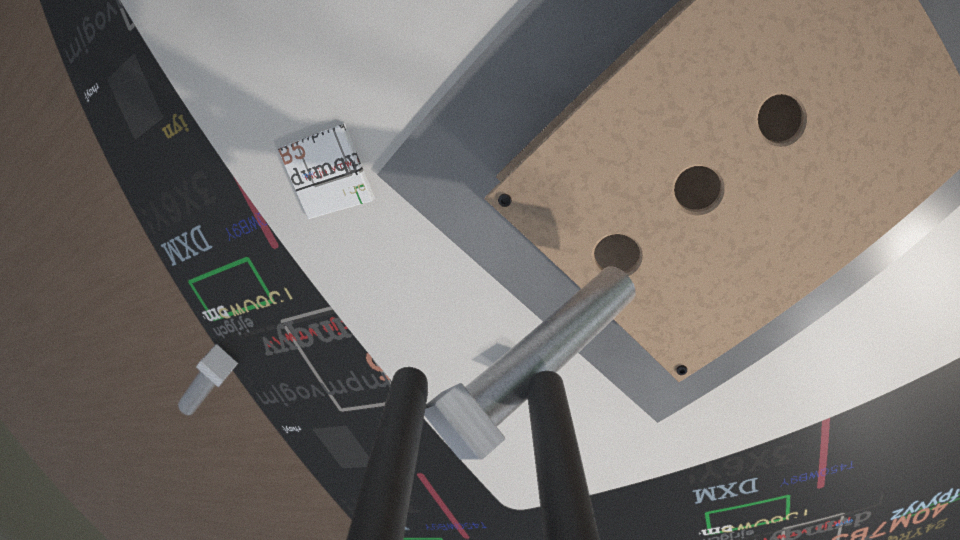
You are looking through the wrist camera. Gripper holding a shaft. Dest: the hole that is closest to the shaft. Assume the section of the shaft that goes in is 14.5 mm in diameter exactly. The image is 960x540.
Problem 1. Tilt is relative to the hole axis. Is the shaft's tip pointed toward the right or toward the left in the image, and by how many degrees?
Toward the right, 37°
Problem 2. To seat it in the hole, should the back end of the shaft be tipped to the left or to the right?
right
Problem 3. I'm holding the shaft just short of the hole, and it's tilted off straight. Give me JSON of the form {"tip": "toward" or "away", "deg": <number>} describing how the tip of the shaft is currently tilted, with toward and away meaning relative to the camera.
{"tip": "toward", "deg": 9}
